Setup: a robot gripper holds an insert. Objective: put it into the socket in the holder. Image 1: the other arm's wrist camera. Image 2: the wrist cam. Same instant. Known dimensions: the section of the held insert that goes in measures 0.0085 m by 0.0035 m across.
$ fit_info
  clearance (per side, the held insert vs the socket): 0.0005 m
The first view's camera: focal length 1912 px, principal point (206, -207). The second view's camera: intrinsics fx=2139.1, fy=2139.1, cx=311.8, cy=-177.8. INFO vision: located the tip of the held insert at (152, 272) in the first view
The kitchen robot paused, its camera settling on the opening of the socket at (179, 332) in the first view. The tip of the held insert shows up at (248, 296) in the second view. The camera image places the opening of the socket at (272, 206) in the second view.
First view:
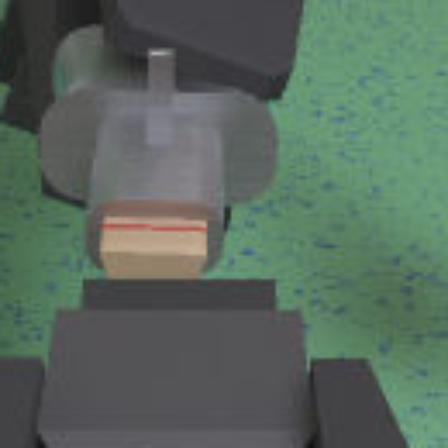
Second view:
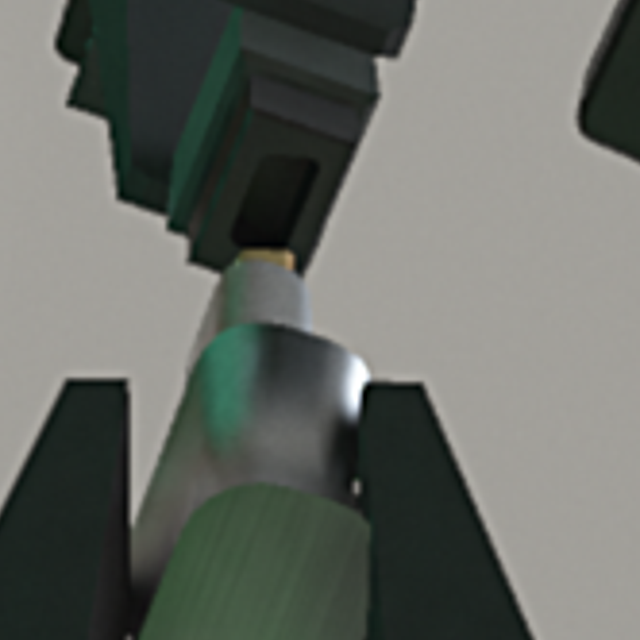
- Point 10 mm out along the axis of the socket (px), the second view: (272, 265)
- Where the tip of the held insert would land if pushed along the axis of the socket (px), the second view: (250, 227)
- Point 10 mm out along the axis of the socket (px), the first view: (180, 269)

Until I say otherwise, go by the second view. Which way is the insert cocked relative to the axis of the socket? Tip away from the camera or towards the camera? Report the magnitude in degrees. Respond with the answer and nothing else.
0°

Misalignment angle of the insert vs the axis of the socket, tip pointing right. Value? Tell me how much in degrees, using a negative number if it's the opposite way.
0
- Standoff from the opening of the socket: 11.3 mm
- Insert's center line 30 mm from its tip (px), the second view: (242, 538)

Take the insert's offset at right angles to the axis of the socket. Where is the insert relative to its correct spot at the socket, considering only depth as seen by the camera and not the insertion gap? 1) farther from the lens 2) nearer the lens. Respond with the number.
1

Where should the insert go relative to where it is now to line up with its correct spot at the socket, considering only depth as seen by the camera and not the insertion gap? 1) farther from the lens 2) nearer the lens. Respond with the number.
2
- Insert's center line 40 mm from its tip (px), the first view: (162, 87)
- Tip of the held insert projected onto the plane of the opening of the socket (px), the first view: (148, 343)

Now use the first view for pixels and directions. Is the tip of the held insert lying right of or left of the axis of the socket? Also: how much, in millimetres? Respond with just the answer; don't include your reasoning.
Left, 2.2 mm
